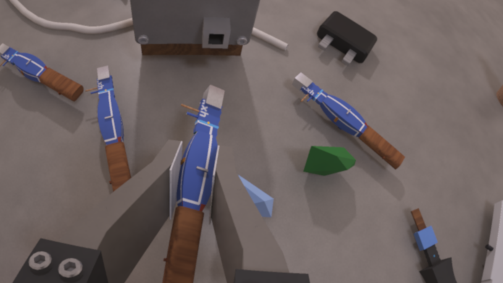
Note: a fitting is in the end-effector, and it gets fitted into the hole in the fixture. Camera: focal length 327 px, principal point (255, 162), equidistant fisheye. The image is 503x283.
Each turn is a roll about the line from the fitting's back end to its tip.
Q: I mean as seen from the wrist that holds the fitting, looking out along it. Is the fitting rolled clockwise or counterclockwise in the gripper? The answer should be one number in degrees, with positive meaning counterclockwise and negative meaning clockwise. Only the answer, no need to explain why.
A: -23
